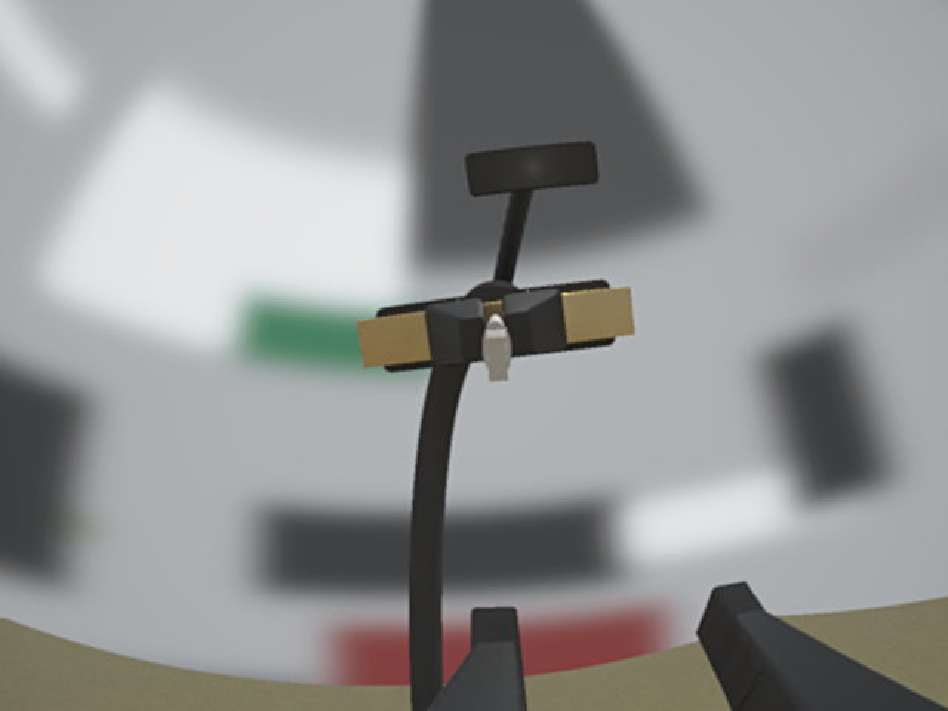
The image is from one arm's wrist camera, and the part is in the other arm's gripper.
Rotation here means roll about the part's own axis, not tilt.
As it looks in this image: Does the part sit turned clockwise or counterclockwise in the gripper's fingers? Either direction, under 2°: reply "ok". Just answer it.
Clockwise
